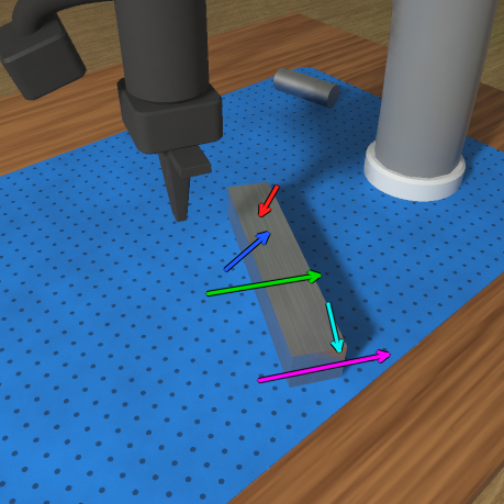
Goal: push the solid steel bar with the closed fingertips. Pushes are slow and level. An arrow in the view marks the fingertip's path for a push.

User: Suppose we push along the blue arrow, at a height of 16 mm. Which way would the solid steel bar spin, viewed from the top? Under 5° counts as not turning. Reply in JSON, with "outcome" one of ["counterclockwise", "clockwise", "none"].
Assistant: {"outcome": "clockwise"}
